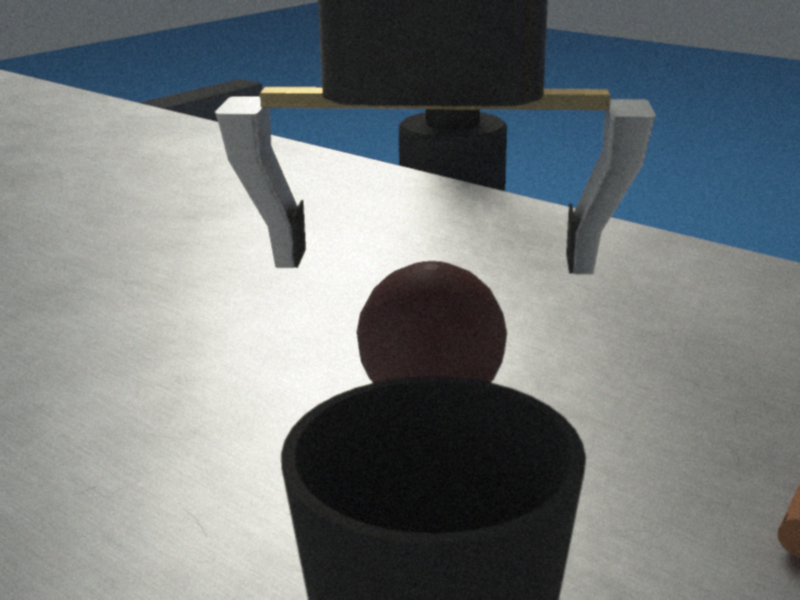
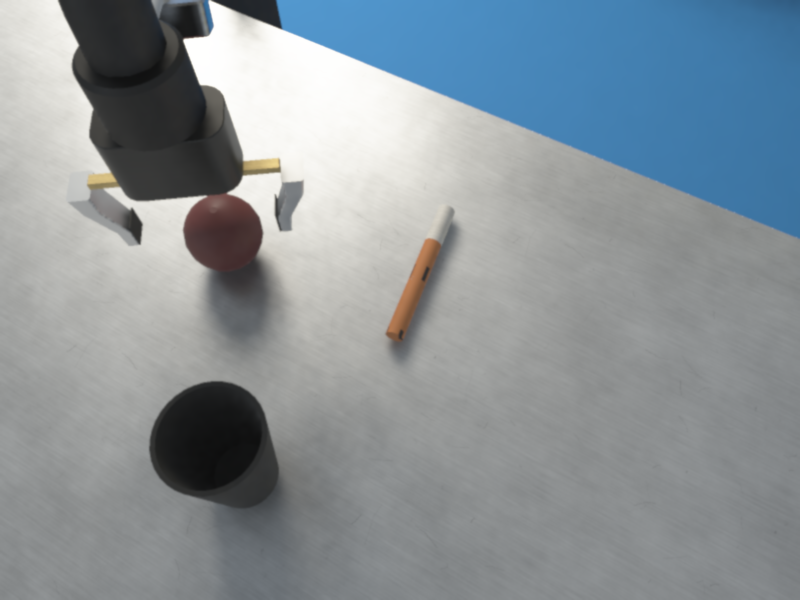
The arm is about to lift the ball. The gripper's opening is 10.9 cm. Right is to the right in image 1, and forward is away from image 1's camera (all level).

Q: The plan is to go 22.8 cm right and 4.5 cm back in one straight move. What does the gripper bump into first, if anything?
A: Nothing
